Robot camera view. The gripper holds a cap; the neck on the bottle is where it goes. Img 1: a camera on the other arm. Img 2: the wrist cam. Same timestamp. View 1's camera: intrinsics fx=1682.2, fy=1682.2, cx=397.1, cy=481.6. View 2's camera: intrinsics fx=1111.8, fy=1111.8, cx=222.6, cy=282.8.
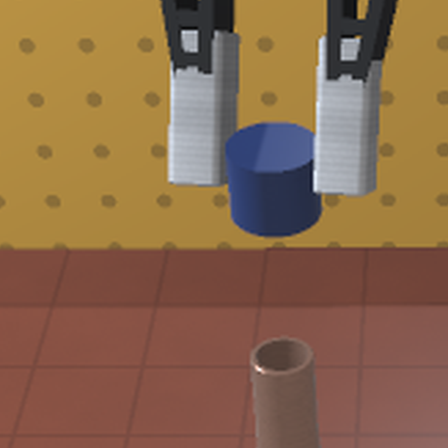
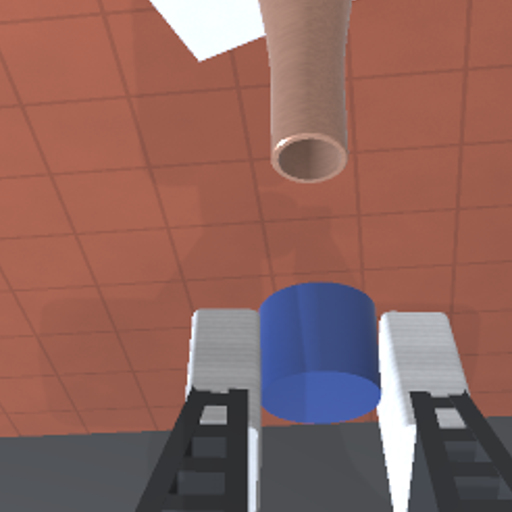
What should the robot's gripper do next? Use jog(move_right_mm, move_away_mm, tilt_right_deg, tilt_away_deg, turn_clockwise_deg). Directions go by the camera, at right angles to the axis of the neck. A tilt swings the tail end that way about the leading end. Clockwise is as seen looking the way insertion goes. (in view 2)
jog(-0.5, 2.6, -1, -3, 0)
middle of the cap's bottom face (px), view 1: (276, 212)
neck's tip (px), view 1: (282, 355)
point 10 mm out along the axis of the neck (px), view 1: (279, 314)
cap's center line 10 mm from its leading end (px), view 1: (273, 167)
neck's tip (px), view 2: (309, 159)
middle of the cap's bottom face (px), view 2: (316, 310)
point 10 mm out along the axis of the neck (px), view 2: (311, 206)
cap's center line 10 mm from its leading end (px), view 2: (319, 370)
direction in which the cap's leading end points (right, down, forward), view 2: [0.01, -0.86, 0.52]
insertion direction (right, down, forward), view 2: [0.02, -0.83, 0.56]
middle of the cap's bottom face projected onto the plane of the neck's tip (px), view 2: (312, 149)
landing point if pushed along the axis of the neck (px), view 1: (285, 347)
